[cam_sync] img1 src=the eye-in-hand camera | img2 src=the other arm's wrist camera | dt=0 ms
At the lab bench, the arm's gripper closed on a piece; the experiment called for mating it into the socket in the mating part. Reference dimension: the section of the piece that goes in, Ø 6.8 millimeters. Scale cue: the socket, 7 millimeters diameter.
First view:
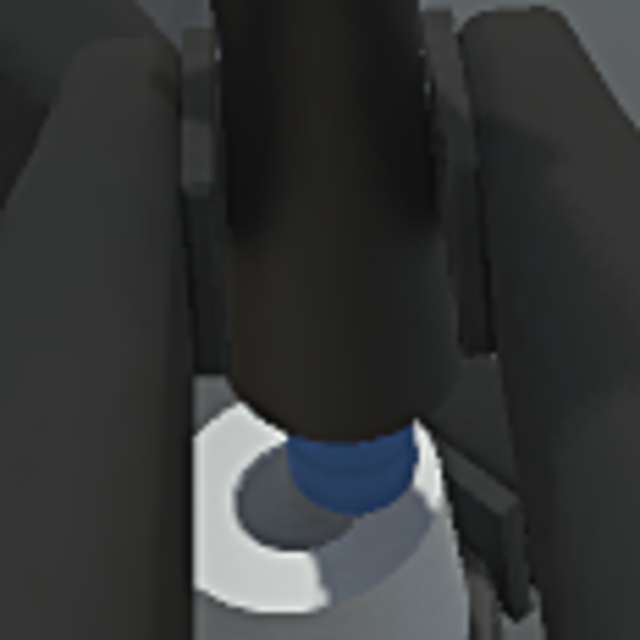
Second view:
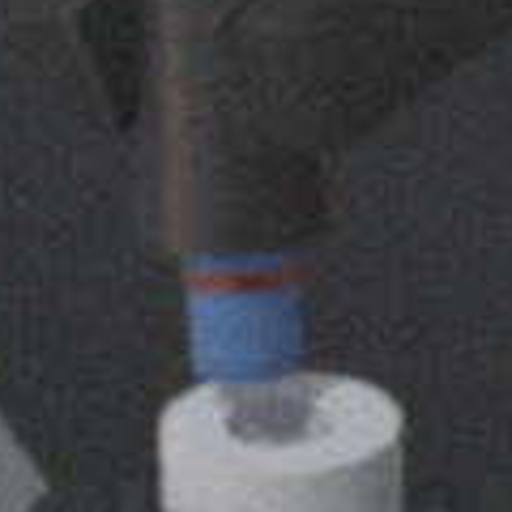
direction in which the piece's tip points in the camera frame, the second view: [0.08, 0.98, 0.17]
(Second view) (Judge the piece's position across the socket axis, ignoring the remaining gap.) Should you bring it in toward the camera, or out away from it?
In toward the camera
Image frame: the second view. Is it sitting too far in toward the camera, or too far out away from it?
Too far out away from it
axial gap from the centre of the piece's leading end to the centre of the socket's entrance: 2 mm
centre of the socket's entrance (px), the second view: (280, 421)
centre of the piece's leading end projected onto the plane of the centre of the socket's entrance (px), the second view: (249, 404)
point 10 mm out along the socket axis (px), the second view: (275, 272)
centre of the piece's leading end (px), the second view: (248, 370)
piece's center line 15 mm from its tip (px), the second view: (229, 140)
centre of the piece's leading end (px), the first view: (353, 463)
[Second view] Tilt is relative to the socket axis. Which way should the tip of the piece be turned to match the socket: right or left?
Left
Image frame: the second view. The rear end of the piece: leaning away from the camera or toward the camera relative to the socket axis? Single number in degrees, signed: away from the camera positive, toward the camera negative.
6
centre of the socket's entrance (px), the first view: (300, 494)
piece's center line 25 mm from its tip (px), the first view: (324, 113)
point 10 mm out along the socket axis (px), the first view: (266, 357)
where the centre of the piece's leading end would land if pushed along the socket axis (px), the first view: (361, 495)
